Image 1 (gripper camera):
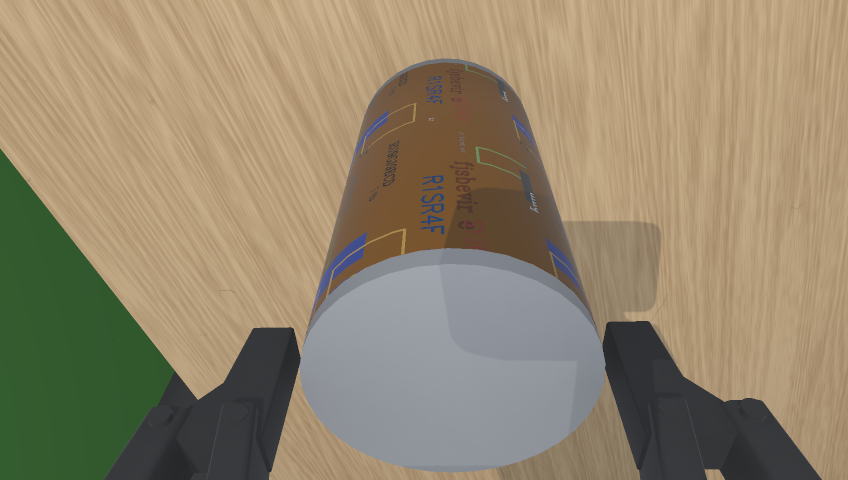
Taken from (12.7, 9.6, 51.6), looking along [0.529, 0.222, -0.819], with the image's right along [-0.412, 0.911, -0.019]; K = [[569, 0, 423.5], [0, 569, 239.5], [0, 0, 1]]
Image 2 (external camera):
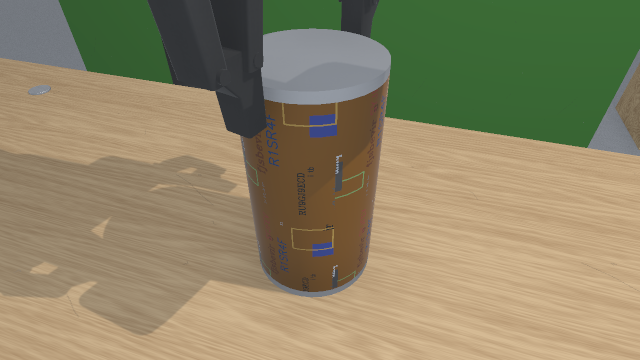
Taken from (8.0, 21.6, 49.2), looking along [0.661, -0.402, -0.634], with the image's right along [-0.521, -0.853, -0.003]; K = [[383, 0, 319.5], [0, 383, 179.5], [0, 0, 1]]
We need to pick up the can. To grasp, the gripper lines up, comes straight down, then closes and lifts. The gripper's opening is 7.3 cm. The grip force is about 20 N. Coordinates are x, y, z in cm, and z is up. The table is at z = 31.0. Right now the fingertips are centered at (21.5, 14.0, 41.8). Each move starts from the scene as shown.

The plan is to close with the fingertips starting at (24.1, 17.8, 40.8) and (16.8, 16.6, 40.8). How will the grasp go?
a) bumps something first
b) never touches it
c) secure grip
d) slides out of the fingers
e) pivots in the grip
d

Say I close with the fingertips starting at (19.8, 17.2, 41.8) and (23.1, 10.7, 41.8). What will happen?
It's held firmly, and lifts cleanly.

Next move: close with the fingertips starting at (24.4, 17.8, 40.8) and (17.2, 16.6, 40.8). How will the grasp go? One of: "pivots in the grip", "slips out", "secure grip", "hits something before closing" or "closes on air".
slips out

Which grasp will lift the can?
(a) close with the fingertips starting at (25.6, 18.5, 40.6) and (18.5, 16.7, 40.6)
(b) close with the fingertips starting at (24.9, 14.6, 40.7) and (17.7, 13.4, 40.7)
(b)

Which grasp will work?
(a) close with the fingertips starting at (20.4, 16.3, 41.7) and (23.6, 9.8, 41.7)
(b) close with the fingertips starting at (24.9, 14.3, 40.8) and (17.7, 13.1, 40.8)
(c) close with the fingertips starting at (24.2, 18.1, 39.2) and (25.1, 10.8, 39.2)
(b)

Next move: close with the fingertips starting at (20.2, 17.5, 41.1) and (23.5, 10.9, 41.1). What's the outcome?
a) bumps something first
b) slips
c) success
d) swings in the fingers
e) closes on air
c
